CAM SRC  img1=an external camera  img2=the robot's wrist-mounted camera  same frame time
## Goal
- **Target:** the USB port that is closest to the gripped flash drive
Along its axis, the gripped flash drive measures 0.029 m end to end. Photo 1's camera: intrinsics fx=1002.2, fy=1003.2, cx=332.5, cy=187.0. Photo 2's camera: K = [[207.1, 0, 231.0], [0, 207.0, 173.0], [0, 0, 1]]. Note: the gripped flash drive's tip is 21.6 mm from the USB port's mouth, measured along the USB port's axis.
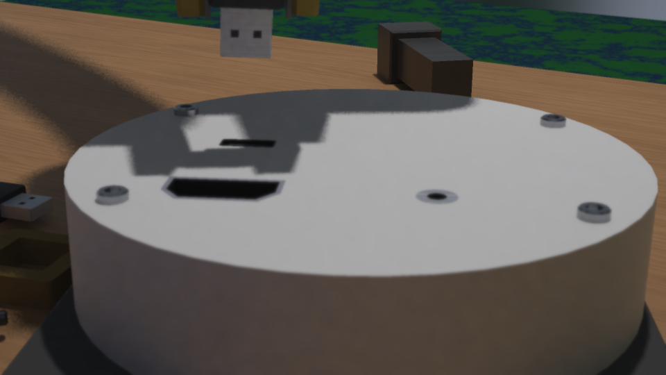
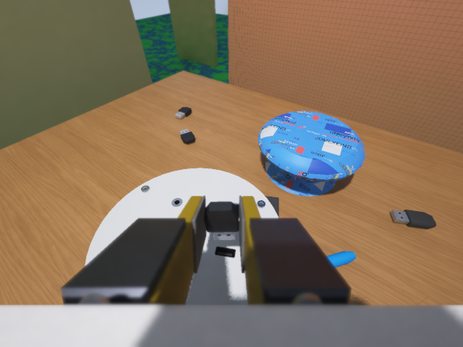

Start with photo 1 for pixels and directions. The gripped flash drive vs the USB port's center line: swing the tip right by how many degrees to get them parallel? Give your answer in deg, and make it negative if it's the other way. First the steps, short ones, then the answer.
Tip at (245, 55)
10 mm back along its center line: (246, 13)
If it were straight, that would be at (244, 13)
The difference has a component of 1.9 px right
At about 4.31 px/mm, that's 1.9 / 4.31 = 0.4 mm
Its upper end leans asin(0.4 / 10) = 2° that way, so its tip points left
Answer: +2

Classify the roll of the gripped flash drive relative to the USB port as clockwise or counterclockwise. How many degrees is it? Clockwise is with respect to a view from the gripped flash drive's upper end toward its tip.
Counterclockwise, 9°
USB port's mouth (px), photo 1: (248, 143)
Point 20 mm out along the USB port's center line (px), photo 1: (246, 62)
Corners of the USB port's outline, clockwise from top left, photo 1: (224, 139), (275, 140), (272, 147), (220, 145)
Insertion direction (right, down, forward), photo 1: [-0.01, 0.94, 0.33]
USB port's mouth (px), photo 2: (225, 252)
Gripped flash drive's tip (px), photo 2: (224, 236)
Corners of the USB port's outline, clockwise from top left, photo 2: (216, 246), (235, 249), (234, 257), (215, 254)
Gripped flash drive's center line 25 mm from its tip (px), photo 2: (221, 211)
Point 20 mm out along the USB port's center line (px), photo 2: (224, 237)
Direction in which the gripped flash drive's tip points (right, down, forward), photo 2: [0.05, 0.72, 0.69]
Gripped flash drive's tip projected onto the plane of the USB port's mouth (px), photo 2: (225, 252)
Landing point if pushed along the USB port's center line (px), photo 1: (247, 143)
